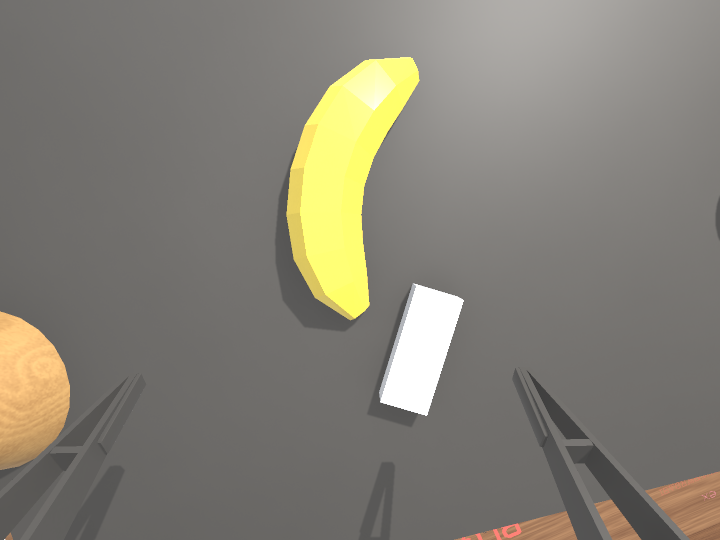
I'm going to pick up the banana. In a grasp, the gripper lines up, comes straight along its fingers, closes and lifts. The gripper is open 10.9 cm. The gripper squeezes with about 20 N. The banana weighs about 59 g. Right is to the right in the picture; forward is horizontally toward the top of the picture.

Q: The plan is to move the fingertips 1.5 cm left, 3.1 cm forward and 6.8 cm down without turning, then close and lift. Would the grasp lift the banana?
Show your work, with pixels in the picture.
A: Open fingertips: (187, 261) and (425, 258)
Their height above the table: 0.4 cm
Way in: clear.
The fingers overlap it by 2.3 cm from their tips.
Width at the pads: 2.7 cm
Once gripped, the pads press on it about 10° from head-on.
Weight: about 59 g
Center of mass: (341, 181)
The pads can hold that.
Answer: Yes.

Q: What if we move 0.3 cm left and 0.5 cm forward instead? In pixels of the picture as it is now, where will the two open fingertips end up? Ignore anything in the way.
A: (132, 363) and (502, 358)
